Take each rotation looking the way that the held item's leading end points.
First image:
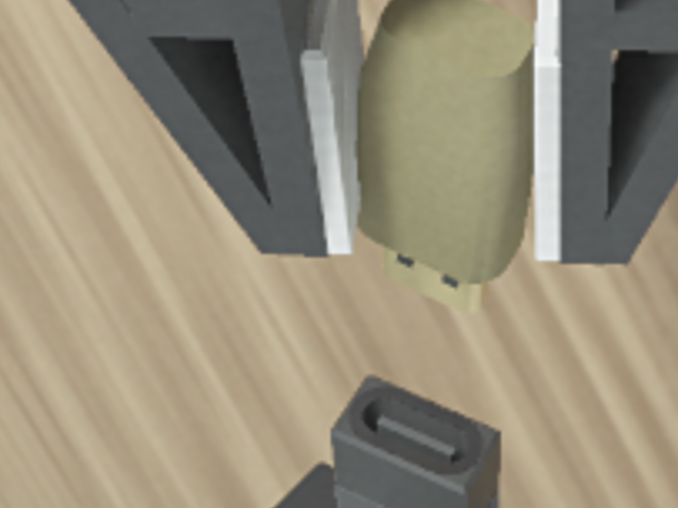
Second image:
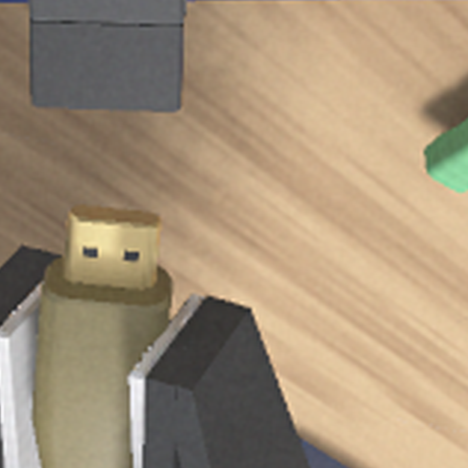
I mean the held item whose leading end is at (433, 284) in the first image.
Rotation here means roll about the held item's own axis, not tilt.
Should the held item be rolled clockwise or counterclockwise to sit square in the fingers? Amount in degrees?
23° counterclockwise

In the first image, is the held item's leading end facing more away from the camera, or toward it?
away

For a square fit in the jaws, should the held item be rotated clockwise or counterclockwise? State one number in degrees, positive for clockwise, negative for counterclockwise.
-23
